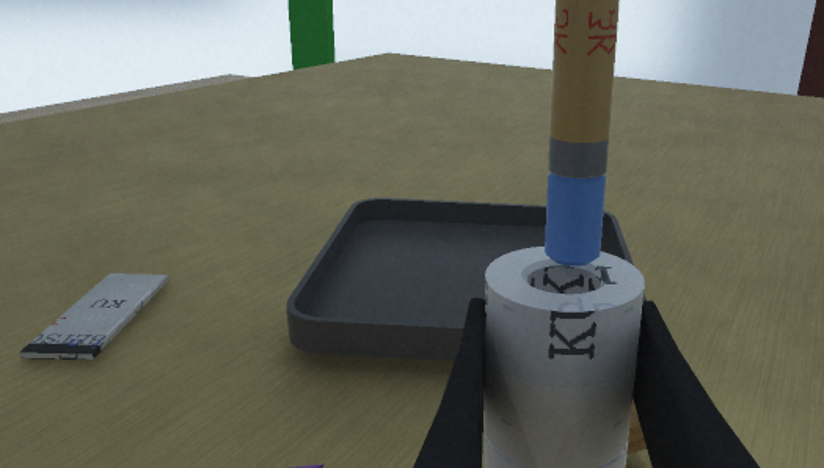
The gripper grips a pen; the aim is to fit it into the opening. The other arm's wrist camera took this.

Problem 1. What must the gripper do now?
It's lined up and straight, so push it straight in.
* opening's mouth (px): [564, 275]
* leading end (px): [571, 257]
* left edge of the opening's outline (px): [527, 273]
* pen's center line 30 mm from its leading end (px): [583, 62]
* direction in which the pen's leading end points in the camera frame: [-0.01, 0.92, 0.39]
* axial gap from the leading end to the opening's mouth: 3 mm
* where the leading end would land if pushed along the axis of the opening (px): [570, 276]
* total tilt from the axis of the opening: 0°
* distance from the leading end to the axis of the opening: 1 mm
